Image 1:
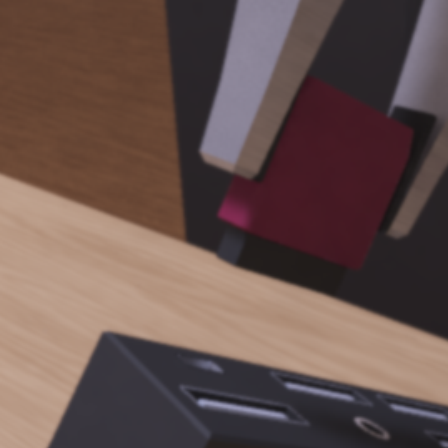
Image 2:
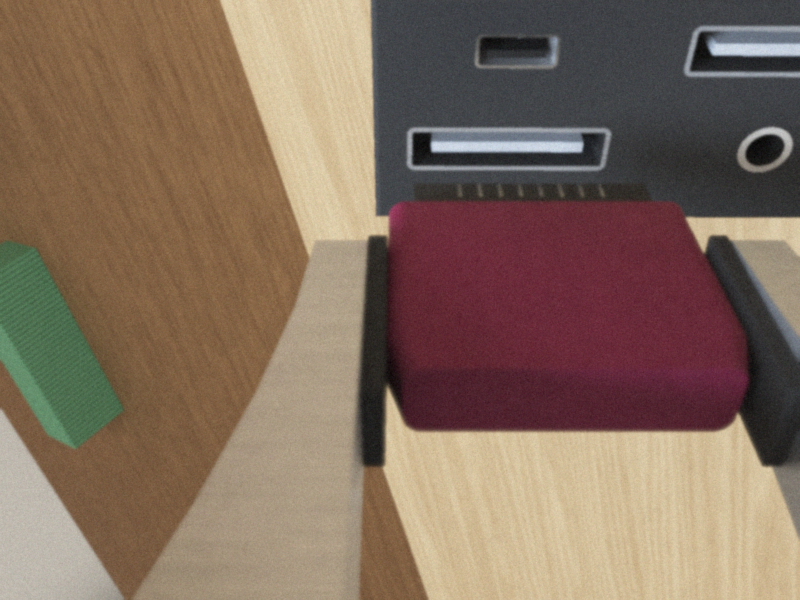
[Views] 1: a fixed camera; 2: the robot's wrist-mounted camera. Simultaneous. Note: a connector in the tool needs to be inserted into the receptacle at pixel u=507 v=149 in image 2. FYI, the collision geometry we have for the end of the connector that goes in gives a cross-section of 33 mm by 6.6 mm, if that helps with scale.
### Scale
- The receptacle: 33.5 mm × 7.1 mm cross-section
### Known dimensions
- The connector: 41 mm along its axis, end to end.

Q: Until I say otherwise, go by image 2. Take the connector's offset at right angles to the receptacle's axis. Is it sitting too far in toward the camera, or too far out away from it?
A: Too far in toward the camera
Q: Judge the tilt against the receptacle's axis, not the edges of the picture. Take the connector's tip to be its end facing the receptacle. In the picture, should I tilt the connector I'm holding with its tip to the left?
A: No
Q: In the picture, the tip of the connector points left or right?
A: left
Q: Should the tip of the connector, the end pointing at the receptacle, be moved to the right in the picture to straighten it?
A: Yes
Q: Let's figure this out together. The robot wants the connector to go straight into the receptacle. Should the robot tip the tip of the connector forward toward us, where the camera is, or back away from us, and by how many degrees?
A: Forward toward us, 5.8 degrees.
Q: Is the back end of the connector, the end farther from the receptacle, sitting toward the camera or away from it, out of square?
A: Toward the camera
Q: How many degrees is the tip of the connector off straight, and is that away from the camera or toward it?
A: 5.8°, away from the camera
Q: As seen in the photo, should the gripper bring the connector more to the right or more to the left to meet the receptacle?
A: It should bring it more to the left.
